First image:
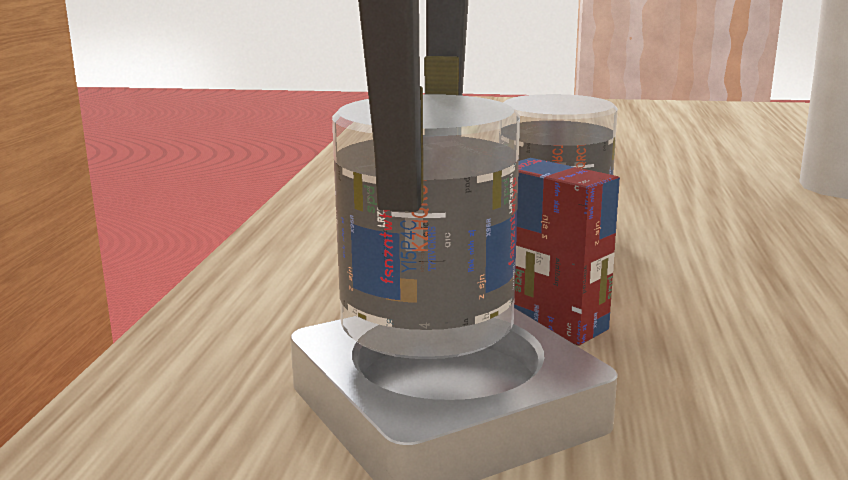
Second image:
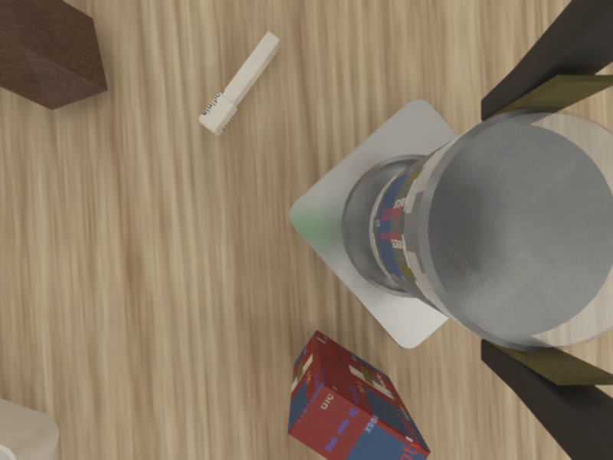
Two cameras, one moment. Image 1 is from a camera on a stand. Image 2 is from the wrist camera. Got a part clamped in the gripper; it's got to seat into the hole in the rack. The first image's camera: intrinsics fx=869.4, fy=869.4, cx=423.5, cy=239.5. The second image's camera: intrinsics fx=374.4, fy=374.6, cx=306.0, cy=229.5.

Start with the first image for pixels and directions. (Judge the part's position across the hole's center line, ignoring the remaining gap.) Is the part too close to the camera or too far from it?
Too far
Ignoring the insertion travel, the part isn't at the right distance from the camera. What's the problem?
It's too far from the camera.
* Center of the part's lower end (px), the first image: (427, 321)
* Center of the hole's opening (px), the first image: (447, 351)
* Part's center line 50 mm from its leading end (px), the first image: (426, 190)
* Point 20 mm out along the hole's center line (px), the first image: (447, 301)
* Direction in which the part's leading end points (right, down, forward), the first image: [0.01, 0.94, 0.33]
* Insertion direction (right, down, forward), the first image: [0.01, 0.94, 0.33]
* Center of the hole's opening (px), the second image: (413, 226)
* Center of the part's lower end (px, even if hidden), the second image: (436, 229)
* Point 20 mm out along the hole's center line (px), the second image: (426, 225)
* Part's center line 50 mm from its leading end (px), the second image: (490, 229)
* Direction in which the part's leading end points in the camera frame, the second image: [0.00, 0.00, 1.00]
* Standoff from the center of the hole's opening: 0.0103 m
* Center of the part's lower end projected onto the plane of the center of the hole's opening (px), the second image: (429, 229)
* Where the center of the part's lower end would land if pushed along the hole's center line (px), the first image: (427, 347)
